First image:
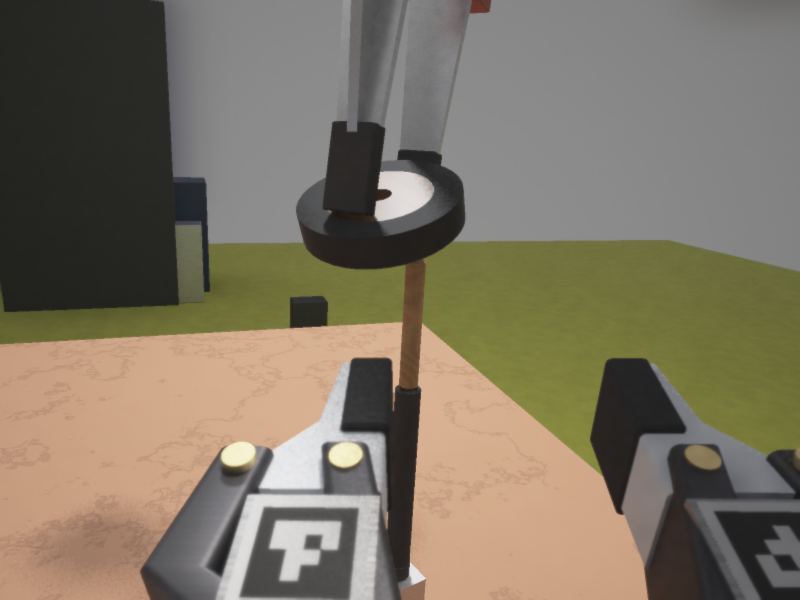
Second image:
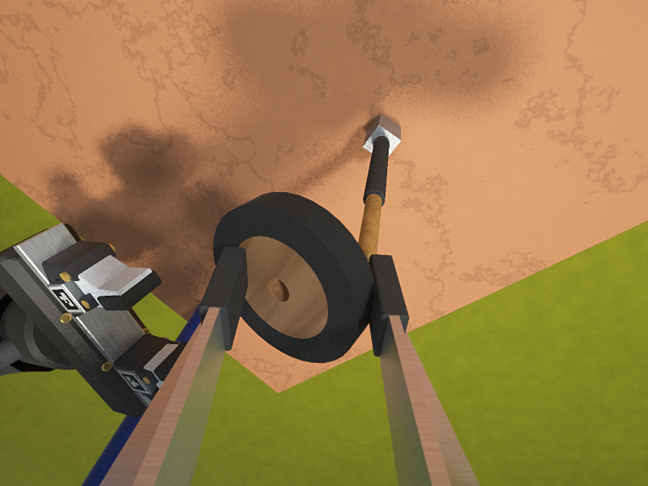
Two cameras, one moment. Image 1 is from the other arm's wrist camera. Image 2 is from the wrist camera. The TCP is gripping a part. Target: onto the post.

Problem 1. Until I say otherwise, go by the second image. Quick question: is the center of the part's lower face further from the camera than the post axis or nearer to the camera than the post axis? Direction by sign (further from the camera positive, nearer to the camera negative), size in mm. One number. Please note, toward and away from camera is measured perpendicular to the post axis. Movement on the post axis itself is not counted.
-1
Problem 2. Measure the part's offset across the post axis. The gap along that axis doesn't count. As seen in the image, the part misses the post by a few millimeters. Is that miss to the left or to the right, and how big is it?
To the left, 19 mm
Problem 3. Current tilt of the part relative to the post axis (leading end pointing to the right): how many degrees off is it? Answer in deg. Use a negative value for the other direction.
22.7
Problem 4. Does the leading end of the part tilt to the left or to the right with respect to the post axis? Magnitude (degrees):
right, 22.7°
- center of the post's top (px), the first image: [416, 258]
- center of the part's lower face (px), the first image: [384, 225]
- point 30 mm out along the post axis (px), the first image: [421, 171]
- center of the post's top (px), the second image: [365, 263]
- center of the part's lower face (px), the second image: [300, 271]
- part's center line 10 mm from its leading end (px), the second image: [279, 288]
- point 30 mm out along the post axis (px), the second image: [356, 328]
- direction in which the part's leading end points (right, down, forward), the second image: [0.54, -0.44, 0.72]
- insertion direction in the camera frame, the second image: [0.17, -0.53, 0.83]
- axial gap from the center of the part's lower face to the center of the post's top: 13 mm
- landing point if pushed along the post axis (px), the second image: [309, 247]
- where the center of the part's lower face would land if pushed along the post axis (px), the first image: [382, 266]
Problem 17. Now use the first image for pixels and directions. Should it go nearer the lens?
No
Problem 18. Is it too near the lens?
Yes
